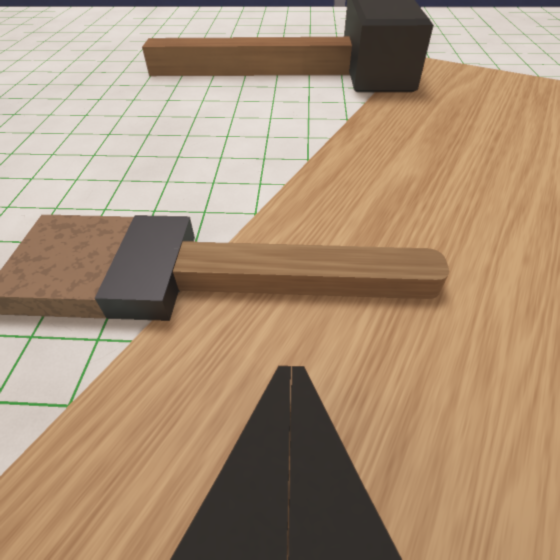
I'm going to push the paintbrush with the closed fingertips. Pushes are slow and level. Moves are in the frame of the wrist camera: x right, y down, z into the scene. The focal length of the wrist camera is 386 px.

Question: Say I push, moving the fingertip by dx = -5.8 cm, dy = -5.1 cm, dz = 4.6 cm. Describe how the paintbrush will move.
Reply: It slides along with almost no turn.

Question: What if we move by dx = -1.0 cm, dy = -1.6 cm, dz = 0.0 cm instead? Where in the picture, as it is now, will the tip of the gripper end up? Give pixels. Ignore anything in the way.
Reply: [260, 337]

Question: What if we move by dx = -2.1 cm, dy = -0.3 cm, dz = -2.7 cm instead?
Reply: [213, 404]

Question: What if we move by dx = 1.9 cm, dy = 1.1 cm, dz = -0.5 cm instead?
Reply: [351, 425]
